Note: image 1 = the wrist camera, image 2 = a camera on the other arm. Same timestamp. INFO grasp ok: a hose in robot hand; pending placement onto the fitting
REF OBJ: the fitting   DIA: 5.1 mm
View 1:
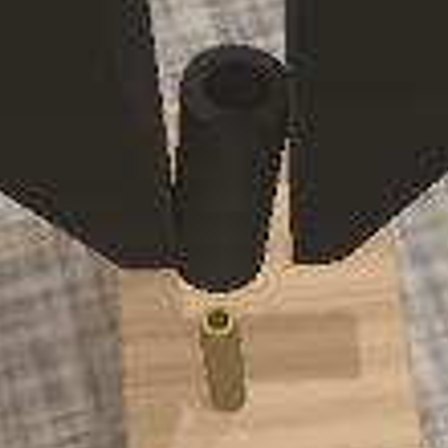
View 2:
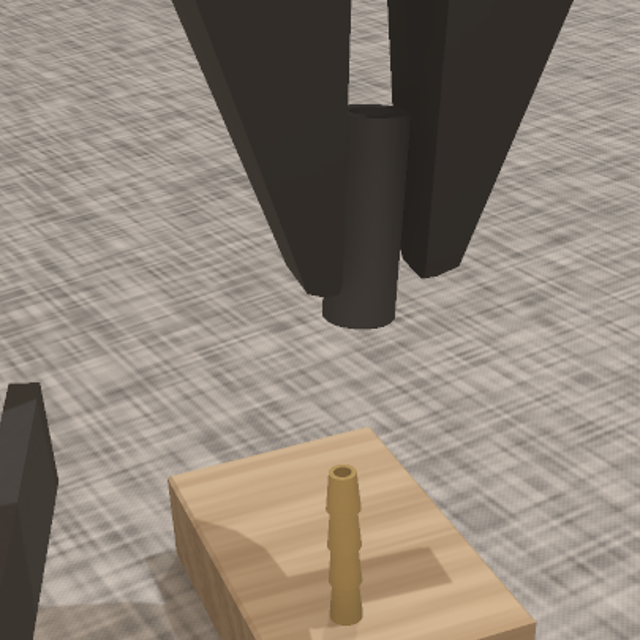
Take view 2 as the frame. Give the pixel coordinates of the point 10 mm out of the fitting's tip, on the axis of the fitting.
(341,411)
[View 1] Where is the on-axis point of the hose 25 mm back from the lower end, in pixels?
(237,89)
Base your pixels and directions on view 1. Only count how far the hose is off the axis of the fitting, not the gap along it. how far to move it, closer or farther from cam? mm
farther, 4.3 mm
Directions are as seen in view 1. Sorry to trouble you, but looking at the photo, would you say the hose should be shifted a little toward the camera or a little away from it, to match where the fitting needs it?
away
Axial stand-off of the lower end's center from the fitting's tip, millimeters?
26.0 mm
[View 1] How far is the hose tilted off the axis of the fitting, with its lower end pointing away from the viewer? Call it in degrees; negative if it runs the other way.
-6
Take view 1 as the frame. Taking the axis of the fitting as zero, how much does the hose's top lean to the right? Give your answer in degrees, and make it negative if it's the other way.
7
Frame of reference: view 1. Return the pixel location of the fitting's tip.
(217,319)
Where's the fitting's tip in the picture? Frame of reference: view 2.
(342,472)
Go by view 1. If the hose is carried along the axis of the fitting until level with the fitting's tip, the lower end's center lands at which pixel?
(229,352)
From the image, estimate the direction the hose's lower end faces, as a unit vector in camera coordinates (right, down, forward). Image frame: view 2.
[-0.01, 0.89, 0.46]
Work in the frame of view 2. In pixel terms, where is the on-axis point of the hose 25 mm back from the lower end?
(371,114)
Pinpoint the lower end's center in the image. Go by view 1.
(217,254)
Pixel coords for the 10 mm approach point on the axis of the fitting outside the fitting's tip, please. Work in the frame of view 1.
(213,284)
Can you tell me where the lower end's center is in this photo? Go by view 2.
(358,317)
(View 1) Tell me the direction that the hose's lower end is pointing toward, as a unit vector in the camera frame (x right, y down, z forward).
[-0.07, 0.43, 0.90]
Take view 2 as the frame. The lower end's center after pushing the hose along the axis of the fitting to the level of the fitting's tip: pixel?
(360,486)
